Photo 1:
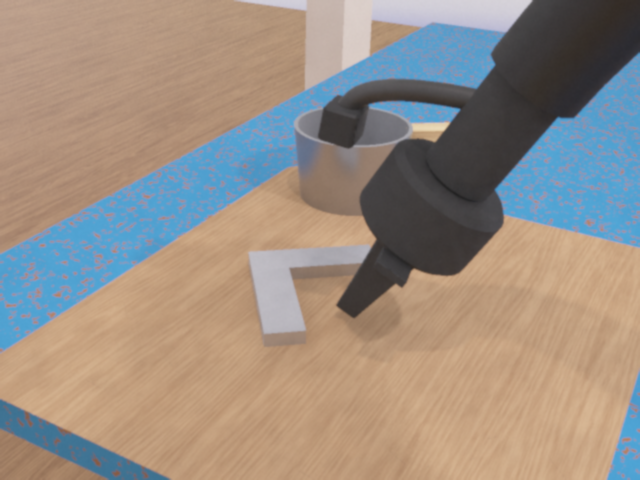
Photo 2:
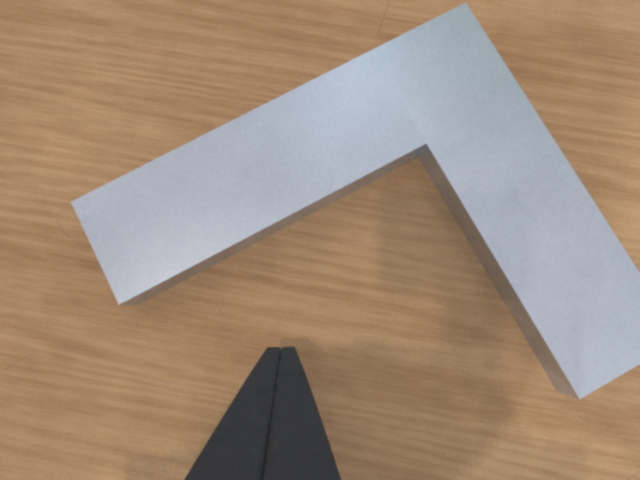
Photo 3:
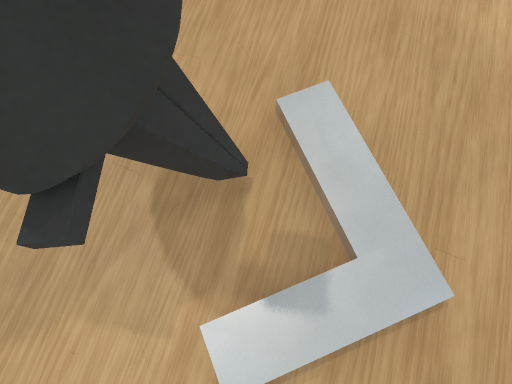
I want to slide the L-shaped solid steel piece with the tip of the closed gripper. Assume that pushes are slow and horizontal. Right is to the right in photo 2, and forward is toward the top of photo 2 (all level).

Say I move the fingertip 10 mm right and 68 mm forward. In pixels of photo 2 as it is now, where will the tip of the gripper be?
(324, 108)

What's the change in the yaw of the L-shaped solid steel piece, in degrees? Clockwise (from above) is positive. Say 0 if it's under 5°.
26
